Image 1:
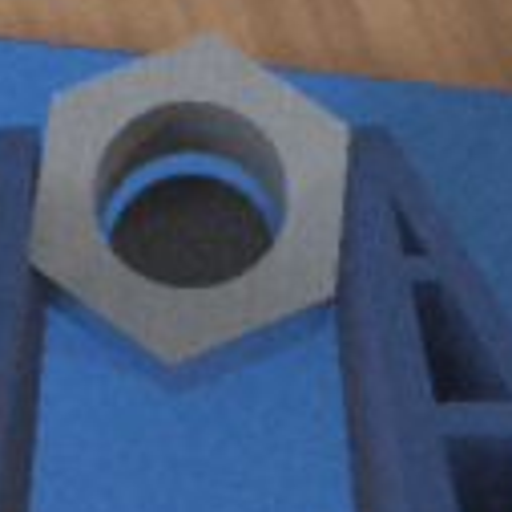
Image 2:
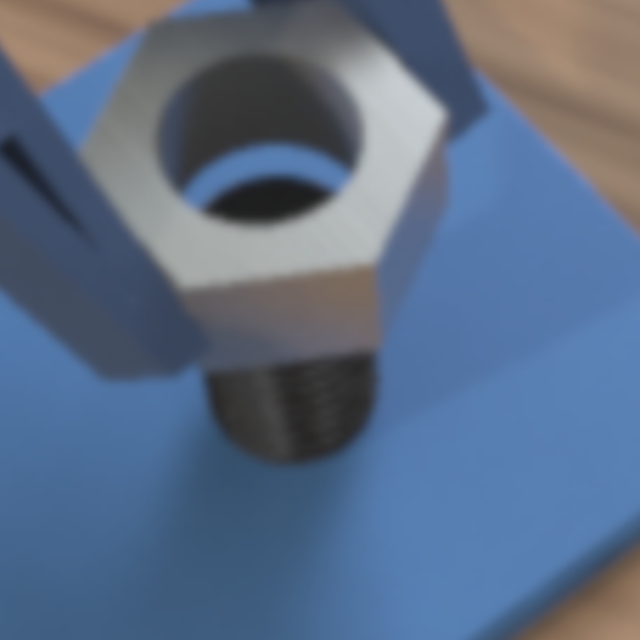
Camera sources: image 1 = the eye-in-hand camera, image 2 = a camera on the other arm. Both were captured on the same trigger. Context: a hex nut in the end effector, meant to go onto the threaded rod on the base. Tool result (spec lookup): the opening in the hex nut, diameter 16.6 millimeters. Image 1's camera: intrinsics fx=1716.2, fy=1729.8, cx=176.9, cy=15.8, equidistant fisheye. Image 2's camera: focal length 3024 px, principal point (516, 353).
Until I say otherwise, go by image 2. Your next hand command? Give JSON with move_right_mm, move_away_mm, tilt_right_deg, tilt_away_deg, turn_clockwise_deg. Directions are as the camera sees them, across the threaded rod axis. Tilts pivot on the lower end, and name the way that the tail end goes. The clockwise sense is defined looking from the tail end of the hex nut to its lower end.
{"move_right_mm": 0.0, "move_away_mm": 0.0, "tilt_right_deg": 0, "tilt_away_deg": 0, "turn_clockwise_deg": 0}

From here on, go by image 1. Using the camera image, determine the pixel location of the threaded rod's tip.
(190, 248)

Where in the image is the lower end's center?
(190, 239)

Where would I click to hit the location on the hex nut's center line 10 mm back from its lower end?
(190, 206)

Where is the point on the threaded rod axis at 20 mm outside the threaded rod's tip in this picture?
(191, 180)

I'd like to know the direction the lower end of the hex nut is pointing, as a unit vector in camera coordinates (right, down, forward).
[0.01, 0.40, 0.91]

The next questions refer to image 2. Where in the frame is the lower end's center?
(272, 229)

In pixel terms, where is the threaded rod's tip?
(274, 247)

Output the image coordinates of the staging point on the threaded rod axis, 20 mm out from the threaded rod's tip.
(255, 113)

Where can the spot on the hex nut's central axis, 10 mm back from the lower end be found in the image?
(263, 163)

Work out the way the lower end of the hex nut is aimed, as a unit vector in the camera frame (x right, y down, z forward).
[0.00, 0.50, 0.87]

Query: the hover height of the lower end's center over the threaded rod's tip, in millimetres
2.9 mm

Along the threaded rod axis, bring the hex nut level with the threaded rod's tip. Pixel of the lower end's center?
(274, 248)

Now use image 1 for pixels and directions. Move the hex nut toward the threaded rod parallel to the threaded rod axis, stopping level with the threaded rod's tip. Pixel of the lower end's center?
(190, 248)

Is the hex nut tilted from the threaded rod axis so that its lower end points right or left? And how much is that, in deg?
0°
